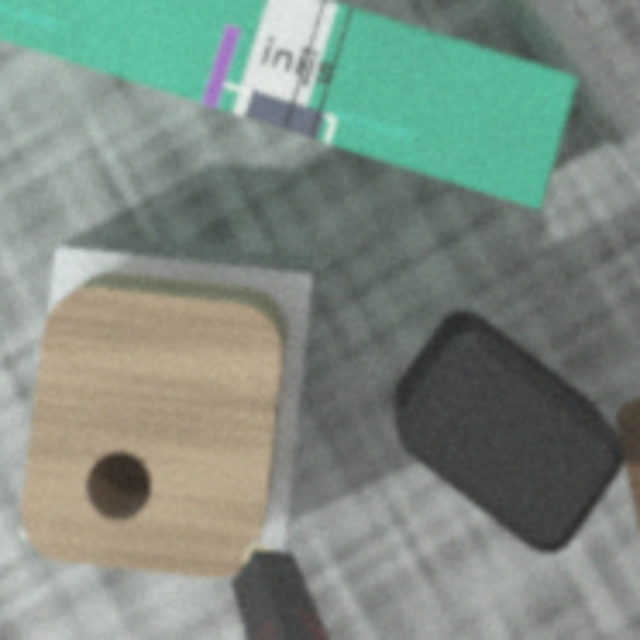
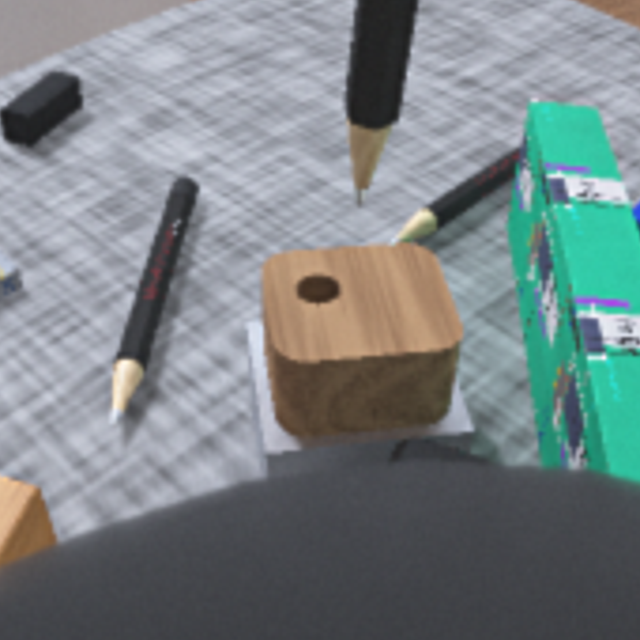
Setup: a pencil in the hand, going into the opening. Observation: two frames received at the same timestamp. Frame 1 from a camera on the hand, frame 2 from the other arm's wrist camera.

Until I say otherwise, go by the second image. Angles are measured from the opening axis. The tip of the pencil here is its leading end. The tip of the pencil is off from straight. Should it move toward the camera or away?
toward

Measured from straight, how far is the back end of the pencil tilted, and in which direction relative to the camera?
8.0°, toward the camera

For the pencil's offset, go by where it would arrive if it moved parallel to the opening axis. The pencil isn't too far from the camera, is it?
No, it isn't.

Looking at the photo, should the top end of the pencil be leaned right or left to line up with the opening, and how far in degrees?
Left, 2.8°

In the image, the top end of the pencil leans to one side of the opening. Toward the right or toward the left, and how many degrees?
Toward the right, 2.8°

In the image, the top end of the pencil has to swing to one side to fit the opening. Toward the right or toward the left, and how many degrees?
Toward the left, 2.8°

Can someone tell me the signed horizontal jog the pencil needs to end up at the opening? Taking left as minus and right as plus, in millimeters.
-8 mm

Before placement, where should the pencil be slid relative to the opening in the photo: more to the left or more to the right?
It should be slid more to the left.
